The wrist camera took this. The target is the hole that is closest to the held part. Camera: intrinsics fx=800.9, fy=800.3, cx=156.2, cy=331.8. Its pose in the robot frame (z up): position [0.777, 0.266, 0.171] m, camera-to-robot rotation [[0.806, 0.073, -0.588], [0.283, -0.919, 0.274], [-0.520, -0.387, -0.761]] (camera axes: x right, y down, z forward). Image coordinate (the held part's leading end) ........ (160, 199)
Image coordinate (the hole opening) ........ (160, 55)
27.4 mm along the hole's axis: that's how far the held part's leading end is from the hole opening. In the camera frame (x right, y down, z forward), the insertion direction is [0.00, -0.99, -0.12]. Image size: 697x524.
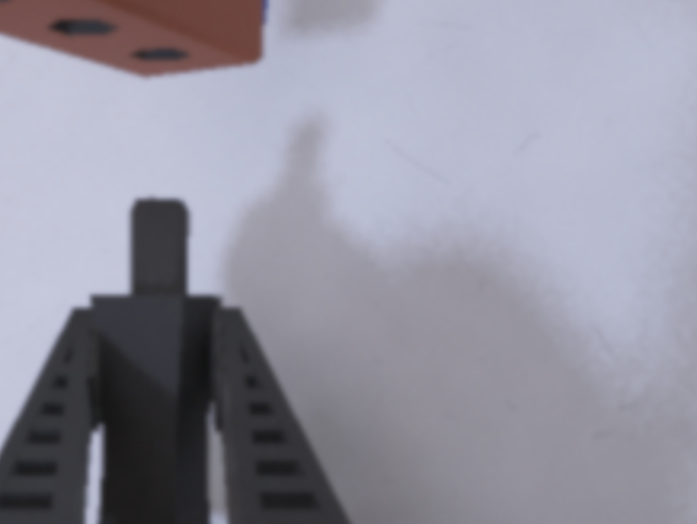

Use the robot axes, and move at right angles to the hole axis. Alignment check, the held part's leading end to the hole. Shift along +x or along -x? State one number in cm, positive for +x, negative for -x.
0.0
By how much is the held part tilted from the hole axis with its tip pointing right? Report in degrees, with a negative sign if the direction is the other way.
1
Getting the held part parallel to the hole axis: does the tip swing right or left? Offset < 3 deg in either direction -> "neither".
neither
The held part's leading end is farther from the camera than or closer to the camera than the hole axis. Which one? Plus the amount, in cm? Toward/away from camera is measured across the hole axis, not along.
Can't tell exactly from this view: probably between 0.5 cm closer and 0.7 cm farther. A closer look or another angle would help.
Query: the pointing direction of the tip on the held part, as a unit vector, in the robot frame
[-0.02, 0.90, 0.43]
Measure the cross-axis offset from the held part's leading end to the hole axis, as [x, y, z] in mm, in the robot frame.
[0.0, 0.0, 0.0]
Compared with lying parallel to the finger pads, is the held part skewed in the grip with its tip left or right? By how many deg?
Right, 1 deg
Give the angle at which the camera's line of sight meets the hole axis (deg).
78 deg
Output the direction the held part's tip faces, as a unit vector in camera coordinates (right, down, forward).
[0.01, -1.00, -0.07]
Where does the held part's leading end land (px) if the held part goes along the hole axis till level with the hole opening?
(160, 55)
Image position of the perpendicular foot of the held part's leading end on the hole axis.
(160, 199)
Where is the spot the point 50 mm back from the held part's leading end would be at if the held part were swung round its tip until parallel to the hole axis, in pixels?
(159, 448)
